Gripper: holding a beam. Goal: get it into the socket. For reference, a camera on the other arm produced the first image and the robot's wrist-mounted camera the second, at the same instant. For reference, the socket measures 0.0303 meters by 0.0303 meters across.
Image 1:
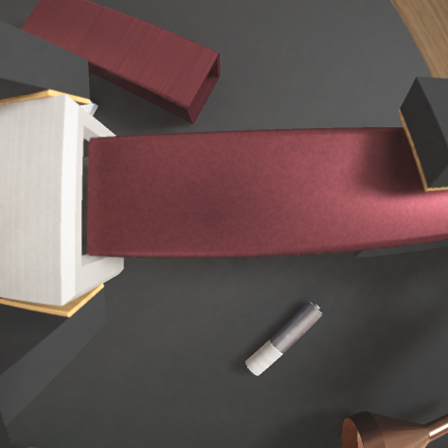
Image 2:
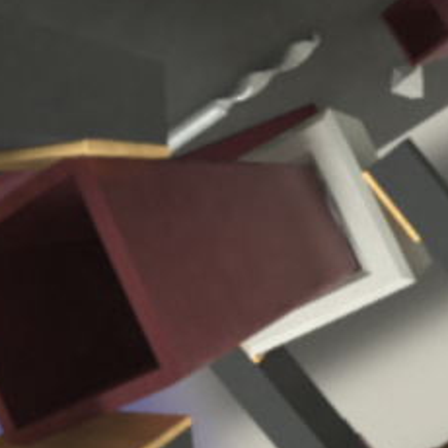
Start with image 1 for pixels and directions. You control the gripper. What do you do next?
It's lined up and straight, so slide it straight in.

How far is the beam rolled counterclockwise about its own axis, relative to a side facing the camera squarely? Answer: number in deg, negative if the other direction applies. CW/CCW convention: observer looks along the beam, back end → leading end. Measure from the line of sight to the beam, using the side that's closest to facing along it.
-3

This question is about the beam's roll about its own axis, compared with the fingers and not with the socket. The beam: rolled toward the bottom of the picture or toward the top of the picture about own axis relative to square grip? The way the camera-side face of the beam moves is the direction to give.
Down

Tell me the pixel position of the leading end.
(106, 198)

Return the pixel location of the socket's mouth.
(103, 198)

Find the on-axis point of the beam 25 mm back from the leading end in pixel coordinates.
(194, 197)

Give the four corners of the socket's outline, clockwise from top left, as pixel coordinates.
(86, 134), (118, 155), (117, 247), (84, 257)

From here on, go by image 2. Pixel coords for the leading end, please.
(282, 241)

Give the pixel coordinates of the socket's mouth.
(282, 241)

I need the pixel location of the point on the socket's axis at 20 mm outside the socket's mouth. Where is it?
(256, 249)

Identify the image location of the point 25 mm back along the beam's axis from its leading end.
(248, 251)

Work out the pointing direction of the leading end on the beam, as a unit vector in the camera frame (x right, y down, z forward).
[0.33, -0.05, 0.94]

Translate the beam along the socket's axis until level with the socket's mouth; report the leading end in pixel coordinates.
(282, 241)

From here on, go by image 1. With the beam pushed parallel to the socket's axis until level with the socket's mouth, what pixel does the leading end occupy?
(103, 198)
